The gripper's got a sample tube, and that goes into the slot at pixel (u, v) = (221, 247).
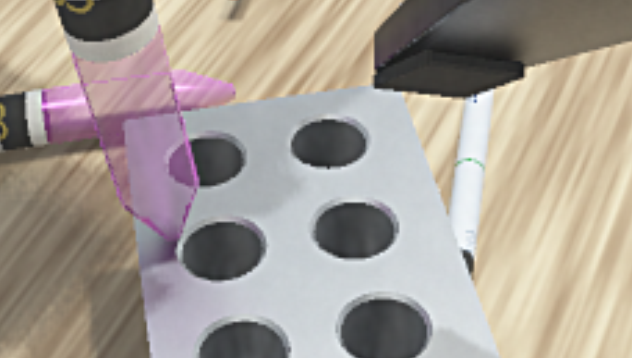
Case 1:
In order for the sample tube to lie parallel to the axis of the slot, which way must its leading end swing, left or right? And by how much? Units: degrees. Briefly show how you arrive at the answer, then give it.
Leading end at (172, 233)
50 mm back along its center line: (119, 55)
If it were straight, that would be at (143, 38)
The difference has a component of 24.6 px left
At about 5.63 px/mm, that's 24.6 / 5.63 = 4.4 mm
Its upper end leans asin(4.4 / 50) = 5° that way, so its leading end points right
Final answer: left, 5°

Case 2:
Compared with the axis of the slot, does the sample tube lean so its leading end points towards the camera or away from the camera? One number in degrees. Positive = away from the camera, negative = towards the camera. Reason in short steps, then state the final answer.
If it were straight, the sample tube would be seen about 45° from end-on
It's seen about 41° from end-on
Its upper end leans 45 - 41 = 4° towards the camera, so its leading end points away from the camera
Final answer: 4

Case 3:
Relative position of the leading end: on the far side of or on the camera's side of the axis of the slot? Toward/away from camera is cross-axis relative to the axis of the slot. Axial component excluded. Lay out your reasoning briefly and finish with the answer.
Leading end at (172, 233), slot at (221, 247)
Gap along the axis ≈ 0.4 mm
Pushed straight in, it lands at (172, 234)
Its miss has a component of 20.2 px away from the camera
Scale that way ≈ 3.47 px/mm
Offset = 20.2 / 3.47 = 5.8 mm
Final answer: far side

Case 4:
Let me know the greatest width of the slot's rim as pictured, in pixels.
81 px

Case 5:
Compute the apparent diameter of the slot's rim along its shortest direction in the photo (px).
58 px

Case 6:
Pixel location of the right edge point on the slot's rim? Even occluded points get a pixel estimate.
(261, 241)

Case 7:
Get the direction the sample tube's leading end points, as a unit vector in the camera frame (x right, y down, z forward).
[0.04, 0.55, 0.84]
